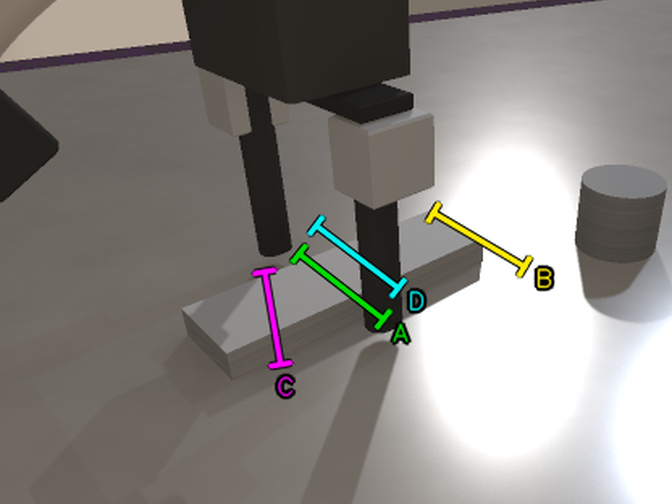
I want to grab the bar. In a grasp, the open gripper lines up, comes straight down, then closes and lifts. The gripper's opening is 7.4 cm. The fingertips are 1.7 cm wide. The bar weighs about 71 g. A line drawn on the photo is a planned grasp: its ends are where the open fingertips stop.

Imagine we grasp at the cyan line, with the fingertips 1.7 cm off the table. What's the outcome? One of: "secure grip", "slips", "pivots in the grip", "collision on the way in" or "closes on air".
closes on air
